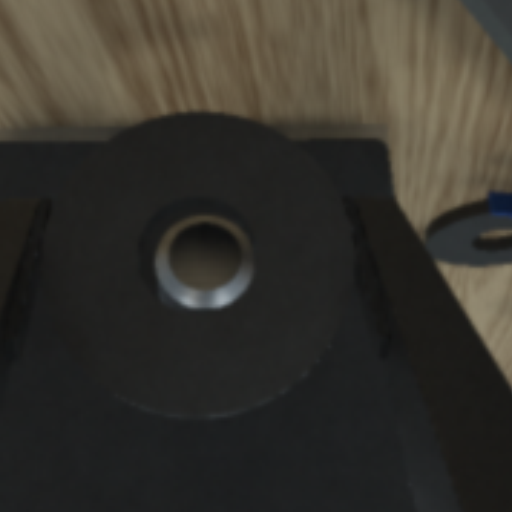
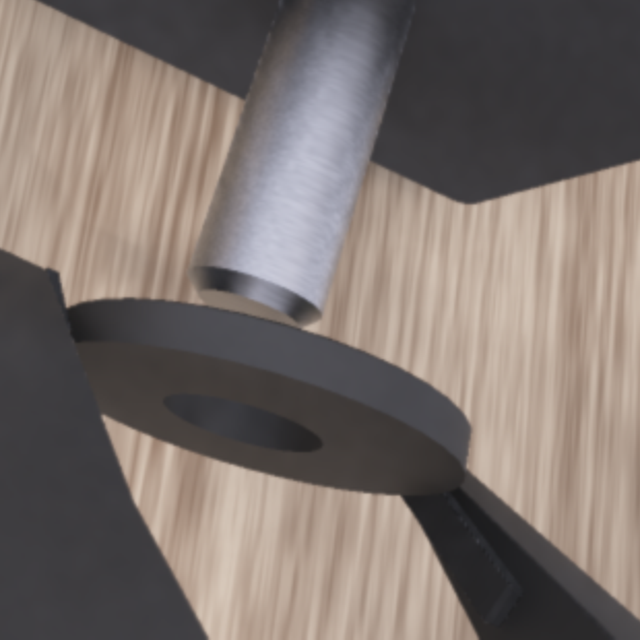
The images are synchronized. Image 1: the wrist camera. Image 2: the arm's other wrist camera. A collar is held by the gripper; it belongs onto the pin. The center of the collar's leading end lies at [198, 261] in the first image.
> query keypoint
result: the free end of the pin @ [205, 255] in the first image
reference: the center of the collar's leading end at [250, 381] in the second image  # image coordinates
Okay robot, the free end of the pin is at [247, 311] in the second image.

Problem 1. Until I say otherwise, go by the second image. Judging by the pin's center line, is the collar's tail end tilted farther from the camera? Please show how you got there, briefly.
Leading end at [250, 381]
10 mm back along its center line: [230, 473]
If it were straight, that would be at [222, 471]
The difference has a component of 0.9 px closer to the camera
At about 1.08 px/mm, that's 0.9 / 1.08 = 0.8 mm
Its tail end leans asin(0.8 / 10) = 5° that way, so its leading end points farther from the camera
Answer: no

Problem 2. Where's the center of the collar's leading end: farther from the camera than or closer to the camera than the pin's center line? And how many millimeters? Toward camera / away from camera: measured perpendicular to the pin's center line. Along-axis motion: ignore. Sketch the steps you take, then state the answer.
The second image: leading end at [250, 381], pin at [247, 311]
The first image: leading end at [198, 261], pin at [205, 255]
Let g be the gap along the axis, d the offset away from the second image's camera, and s the offset to the right in the second image
s ≈ 2.5 mm
In the second image it looks 7.0 mm out along the axis: 0.97 g + 0.24 d = 7.0
In the first image it looks -0.9 mm out along the axis: 0.37 g + 0.85 d - 0.37 s = -0.9
Solving: g = 8.1 mm, d = -3.5 mm
Answer: 3.5 mm closer

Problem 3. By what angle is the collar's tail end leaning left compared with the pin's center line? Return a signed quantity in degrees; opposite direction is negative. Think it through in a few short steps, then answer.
Leading end at [250, 381]
10 mm back along its center line: [230, 473]
If it were straight, that would be at [222, 471]
The difference has a component of 7.8 px right
At about 10.06 px/mm, that's 7.8 / 10.06 = 0.8 mm
Its tail end leans asin(0.8 / 10) = 5° that way, so its leading end points left
Answer: -5

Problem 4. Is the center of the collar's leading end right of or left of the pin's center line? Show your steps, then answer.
Leading end at [250, 381], pin at [247, 311]
Gap along the axis ≈ 8.0 mm
Pushed straight on, it lands at [272, 311]
Its miss has a component of 23.7 px right
Scale that way ≈ 9.38 px/mm
Offset = 23.7 / 9.38 = 2.5 mm
Answer: right
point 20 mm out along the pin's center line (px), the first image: [204, 200]
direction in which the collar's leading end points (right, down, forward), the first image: [0.03, 0.37, 0.93]
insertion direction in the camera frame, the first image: [0.00, 0.47, 0.88]
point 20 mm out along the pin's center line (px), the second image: [192, 483]
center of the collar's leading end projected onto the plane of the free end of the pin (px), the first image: [198, 281]

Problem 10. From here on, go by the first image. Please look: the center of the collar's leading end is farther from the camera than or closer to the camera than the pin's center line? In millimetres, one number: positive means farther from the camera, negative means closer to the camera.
-4.1
